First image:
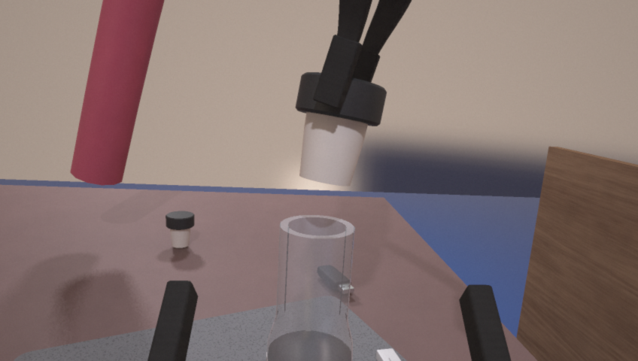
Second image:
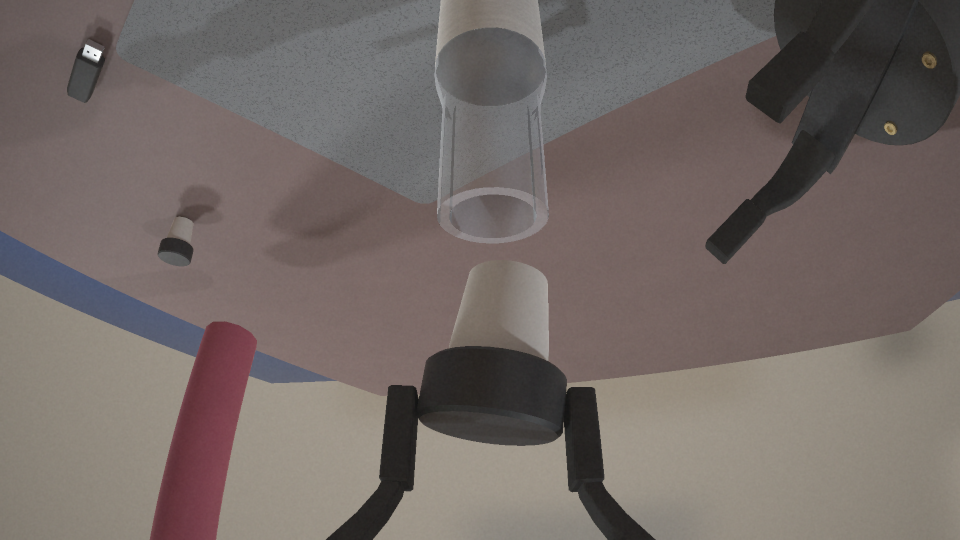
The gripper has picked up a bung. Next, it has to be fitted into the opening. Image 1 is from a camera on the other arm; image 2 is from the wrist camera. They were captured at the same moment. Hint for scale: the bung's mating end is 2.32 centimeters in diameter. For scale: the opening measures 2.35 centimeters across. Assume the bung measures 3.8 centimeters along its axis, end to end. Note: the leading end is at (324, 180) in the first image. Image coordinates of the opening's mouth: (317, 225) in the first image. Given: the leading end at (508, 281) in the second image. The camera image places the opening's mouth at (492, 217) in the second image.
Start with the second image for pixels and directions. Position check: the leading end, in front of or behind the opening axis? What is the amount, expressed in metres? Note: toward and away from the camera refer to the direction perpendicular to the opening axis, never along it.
in front, 0.0026 m
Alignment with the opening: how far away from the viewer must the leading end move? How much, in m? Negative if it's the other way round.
+0.0026
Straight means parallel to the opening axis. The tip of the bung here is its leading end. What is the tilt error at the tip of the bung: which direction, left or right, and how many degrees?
Right, 8°
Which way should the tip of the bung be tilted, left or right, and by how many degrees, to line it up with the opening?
Left, 8 degrees
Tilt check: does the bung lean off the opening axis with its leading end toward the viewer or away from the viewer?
away
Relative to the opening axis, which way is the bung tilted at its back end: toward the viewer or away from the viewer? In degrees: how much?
toward, 6°
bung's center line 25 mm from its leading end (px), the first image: (337, 115)
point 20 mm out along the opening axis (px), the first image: (320, 177)
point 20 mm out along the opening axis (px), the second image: (493, 286)
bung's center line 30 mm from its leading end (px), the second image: (492, 397)
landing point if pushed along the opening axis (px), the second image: (506, 212)
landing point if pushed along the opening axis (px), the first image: (321, 229)
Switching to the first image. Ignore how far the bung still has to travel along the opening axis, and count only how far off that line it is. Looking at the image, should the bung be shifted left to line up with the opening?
Yes
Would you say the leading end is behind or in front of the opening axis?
in front
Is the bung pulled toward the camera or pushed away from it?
pulled
